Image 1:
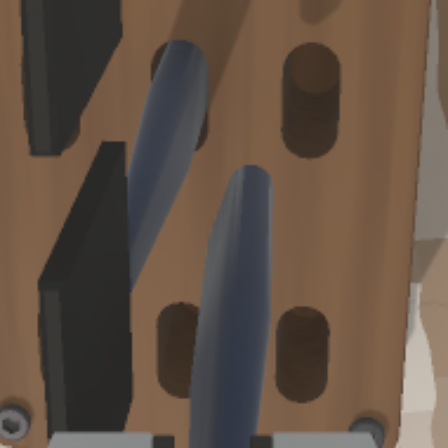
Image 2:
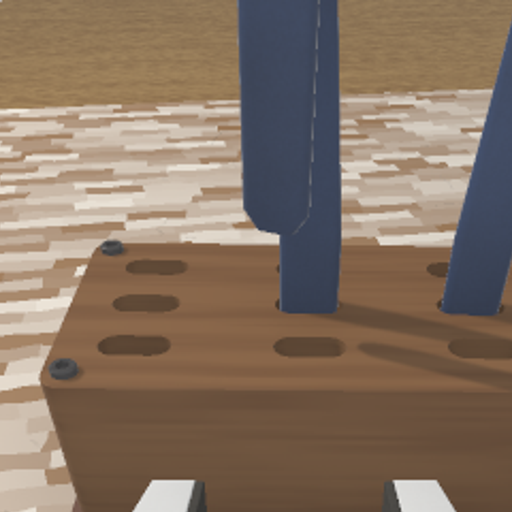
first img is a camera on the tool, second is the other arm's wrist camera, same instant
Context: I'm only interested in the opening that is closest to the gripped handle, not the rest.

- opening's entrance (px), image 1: [310, 101]
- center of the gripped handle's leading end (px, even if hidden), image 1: [240, 206]
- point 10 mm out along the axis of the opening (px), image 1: [308, 122]
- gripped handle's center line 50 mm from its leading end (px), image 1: [230, 353]
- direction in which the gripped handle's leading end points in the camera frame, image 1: [0.04, -0.52, 0.85]
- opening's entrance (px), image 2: [310, 347]
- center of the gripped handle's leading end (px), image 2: [275, 229]
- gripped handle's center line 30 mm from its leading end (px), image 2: [277, 66]
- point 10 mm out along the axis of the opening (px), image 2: [311, 307]
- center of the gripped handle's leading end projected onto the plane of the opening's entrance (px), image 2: [276, 326]
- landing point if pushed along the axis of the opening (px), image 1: [251, 153]
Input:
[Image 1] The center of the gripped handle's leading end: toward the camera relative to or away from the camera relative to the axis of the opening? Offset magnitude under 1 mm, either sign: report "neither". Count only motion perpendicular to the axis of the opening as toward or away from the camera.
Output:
away
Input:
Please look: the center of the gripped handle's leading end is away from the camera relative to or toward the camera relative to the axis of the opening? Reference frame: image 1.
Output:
away
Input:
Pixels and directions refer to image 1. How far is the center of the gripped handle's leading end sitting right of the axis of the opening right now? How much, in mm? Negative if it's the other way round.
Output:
-8
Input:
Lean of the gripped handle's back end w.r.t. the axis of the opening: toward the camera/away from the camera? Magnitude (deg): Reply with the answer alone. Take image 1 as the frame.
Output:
toward, 1°
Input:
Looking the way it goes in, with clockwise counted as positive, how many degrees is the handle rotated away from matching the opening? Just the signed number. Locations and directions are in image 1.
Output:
+19
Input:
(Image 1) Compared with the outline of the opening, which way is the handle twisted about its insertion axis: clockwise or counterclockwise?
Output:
It's twisted clockwise.
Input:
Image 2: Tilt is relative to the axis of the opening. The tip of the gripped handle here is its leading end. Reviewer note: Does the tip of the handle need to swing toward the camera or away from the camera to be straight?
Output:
The tip needs to swing 2° toward the camera.
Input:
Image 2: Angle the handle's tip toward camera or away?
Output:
toward
